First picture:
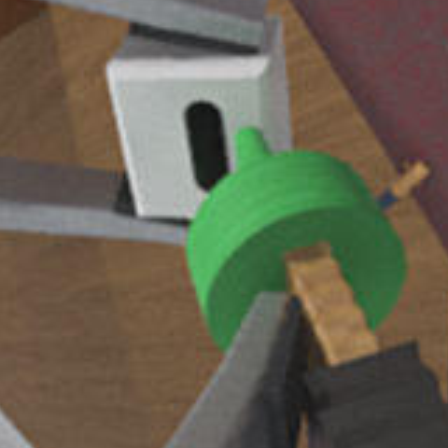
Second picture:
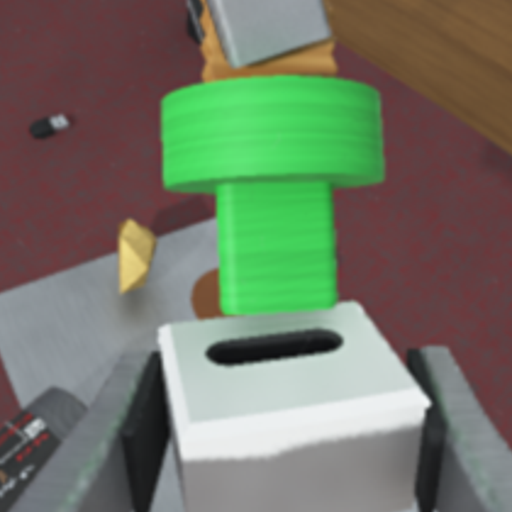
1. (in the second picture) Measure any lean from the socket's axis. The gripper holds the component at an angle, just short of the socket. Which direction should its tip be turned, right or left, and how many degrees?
Left, 2 degrees
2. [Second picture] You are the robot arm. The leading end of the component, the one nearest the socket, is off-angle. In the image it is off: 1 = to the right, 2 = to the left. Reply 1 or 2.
1
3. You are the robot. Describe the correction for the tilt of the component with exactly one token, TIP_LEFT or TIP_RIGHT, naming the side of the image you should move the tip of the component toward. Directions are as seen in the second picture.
TIP_LEFT
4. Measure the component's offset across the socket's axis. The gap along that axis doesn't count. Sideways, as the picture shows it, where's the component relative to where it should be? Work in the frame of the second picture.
Too far right
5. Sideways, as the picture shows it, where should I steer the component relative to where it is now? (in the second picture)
Further left
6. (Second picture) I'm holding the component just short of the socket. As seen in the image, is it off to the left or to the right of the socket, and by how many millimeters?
To the right, 1 mm
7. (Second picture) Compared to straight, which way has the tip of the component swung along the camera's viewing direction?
Toward the camera
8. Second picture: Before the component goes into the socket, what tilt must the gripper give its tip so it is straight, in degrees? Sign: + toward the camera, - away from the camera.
-23°
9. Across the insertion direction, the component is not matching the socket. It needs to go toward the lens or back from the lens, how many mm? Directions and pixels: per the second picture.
Toward the lens, 10 mm.
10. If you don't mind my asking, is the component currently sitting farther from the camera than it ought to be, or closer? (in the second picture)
farther
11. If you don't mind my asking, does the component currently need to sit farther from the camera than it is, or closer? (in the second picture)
closer
